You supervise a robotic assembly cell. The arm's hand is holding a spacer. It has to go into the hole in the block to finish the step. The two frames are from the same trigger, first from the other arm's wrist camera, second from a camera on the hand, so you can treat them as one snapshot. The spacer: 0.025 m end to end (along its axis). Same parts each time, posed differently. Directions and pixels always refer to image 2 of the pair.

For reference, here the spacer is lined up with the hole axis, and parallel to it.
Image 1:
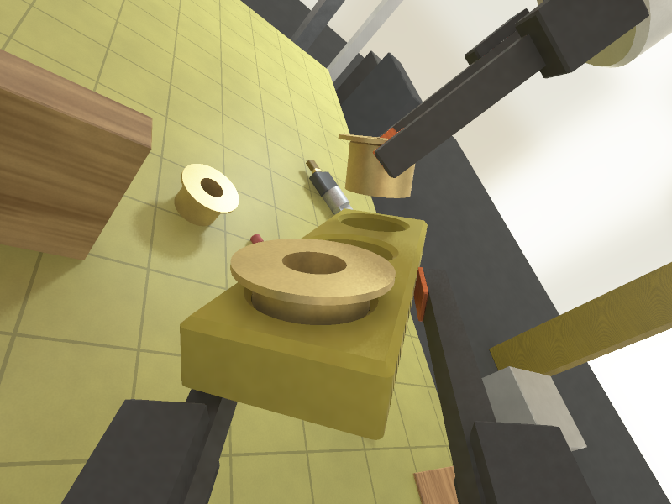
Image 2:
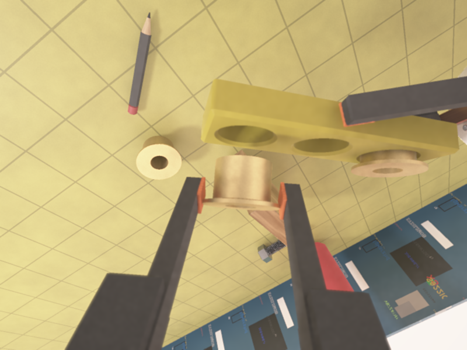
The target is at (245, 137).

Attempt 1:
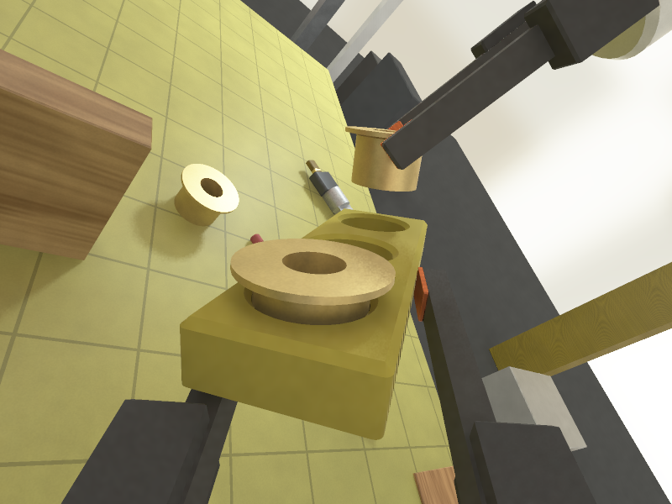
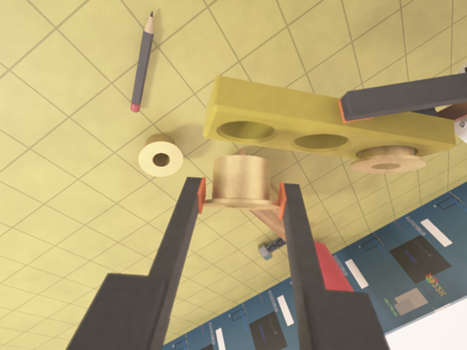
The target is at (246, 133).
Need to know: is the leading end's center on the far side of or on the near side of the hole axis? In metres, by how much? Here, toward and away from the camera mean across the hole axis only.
Near side, 0.003 m

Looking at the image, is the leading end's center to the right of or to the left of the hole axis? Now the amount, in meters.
Left, 0.002 m

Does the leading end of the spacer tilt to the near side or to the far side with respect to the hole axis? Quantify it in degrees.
0°

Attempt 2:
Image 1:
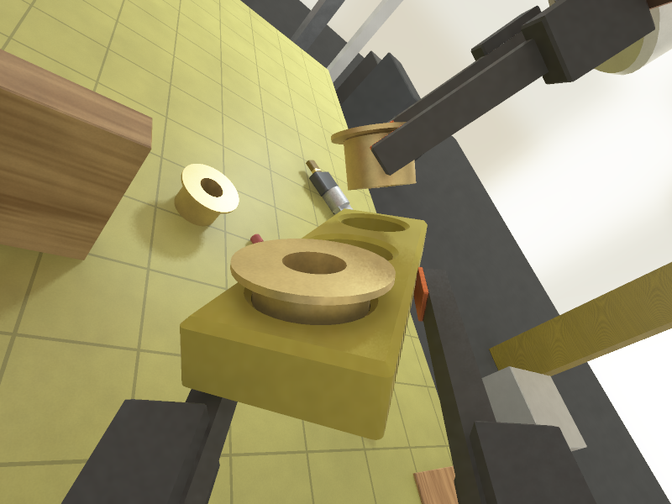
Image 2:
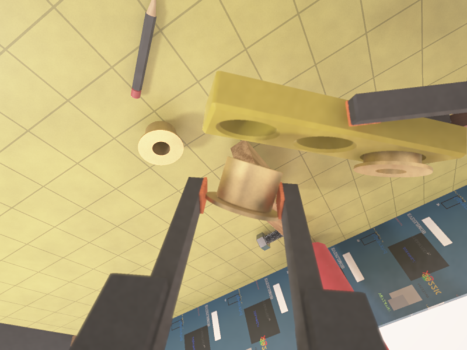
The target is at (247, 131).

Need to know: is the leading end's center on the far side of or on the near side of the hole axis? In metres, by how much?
Near side, 0.001 m

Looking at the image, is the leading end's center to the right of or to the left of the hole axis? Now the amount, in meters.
Right, 0.006 m

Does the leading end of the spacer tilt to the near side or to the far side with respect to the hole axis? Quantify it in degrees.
Near side, 11°

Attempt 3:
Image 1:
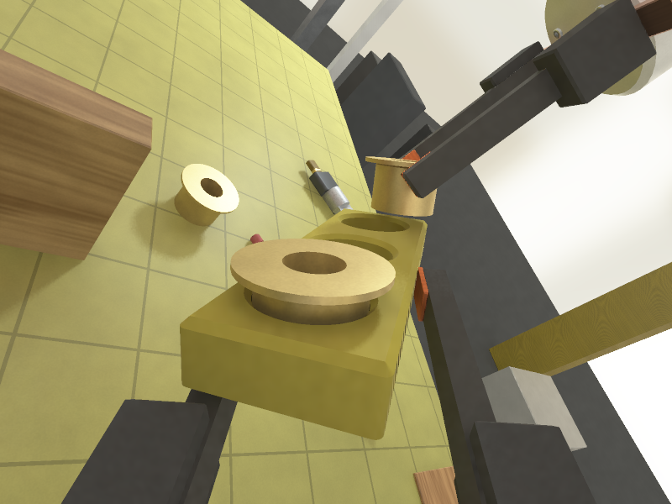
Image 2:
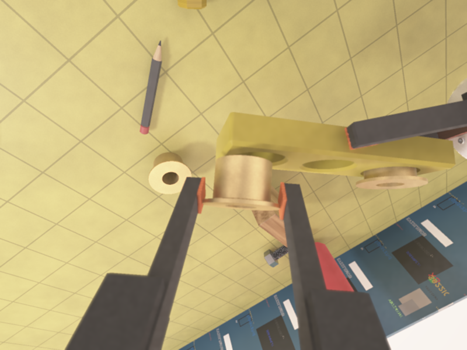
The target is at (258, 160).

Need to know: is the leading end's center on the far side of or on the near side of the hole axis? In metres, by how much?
Near side, 0.015 m

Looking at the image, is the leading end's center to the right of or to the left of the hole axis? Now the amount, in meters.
Left, 0.009 m

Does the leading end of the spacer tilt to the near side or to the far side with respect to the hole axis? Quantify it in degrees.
0°
